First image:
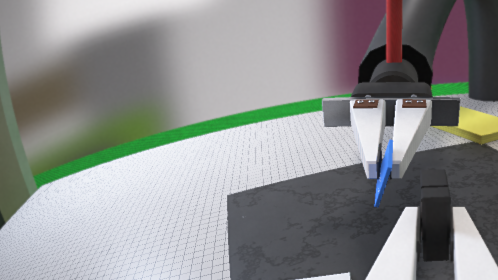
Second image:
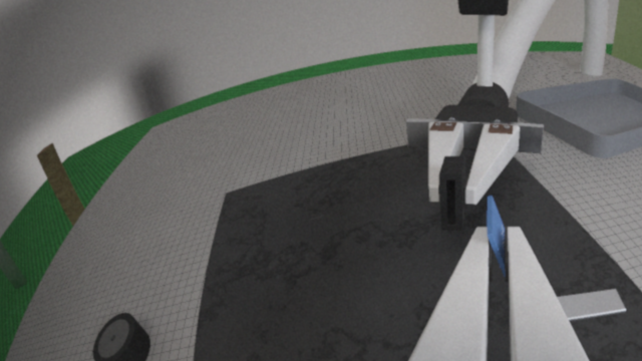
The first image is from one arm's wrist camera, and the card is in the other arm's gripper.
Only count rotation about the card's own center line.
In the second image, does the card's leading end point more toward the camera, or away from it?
Away

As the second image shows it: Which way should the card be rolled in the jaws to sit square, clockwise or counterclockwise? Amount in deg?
Clockwise, 18°
